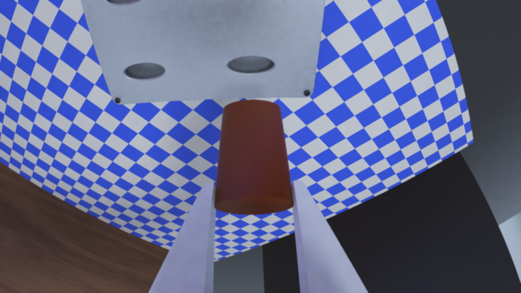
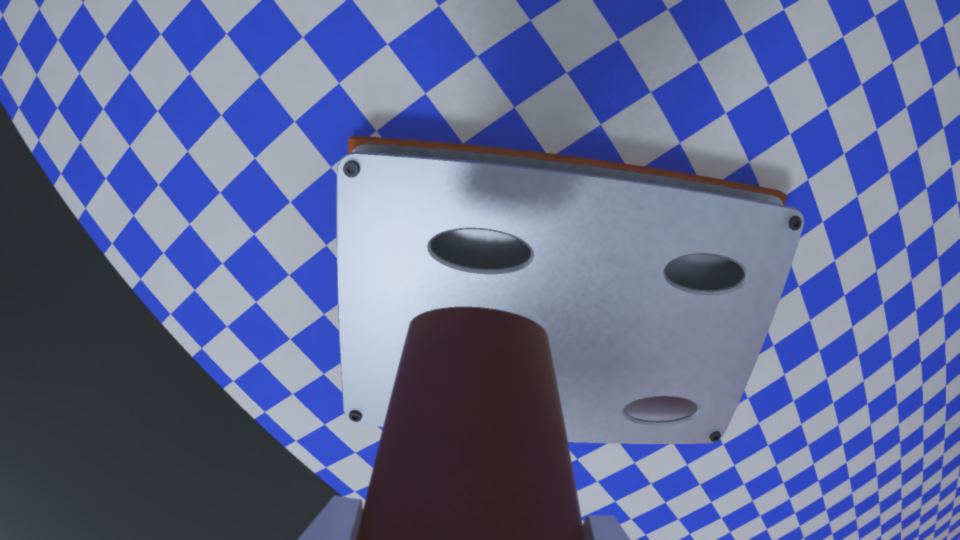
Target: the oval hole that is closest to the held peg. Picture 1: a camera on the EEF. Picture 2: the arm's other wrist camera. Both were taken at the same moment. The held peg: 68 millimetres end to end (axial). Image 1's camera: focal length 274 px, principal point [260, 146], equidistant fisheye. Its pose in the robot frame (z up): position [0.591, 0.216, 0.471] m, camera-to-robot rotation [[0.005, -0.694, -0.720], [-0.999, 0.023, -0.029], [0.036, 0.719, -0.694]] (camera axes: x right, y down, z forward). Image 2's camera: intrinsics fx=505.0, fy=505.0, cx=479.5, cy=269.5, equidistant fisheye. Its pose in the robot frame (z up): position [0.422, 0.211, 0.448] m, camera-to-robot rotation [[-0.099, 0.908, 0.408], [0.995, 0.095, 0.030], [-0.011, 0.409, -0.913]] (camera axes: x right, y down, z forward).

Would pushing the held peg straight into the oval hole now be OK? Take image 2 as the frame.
Yes. It's lined up and straight, so slide it straight in.

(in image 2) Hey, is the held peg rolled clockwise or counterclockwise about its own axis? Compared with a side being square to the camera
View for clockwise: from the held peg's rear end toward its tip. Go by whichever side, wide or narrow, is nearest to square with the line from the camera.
clockwise
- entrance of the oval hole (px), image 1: [251, 65]
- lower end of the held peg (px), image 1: [251, 109]
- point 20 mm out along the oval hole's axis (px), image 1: [251, 79]
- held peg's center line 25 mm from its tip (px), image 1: [252, 137]
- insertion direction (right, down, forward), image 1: [-0.04, -0.72, 0.69]
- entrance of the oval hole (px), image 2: [480, 251]
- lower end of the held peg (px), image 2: [478, 333]
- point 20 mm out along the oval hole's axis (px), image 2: [480, 275]
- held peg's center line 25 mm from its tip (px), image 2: [476, 395]
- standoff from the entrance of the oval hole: 54.6 mm
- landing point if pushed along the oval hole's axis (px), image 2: [480, 251]
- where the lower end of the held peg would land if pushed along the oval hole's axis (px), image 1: [251, 65]
